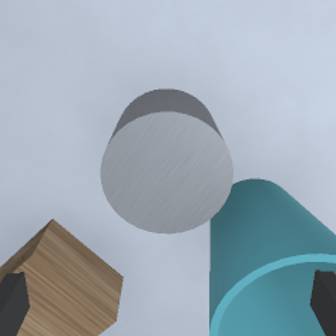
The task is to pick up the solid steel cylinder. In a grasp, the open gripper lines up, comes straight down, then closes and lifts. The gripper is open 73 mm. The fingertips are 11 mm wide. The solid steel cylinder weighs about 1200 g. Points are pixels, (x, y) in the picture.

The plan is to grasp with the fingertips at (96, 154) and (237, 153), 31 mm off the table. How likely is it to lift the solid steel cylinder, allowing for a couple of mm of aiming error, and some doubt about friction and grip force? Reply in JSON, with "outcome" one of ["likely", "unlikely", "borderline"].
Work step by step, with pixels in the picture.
Way in: clear.
The fingers overlap it by 25 mm from their tips.
Width at the pads: 59 mm
Once gripped, the pads press on it head-on.
Weight: about 1200 g
Center of mass: (166, 154), 2 mm horizontally from the middle of where it's gripped
The pads can hold that.
Answer: {"outcome": "likely"}
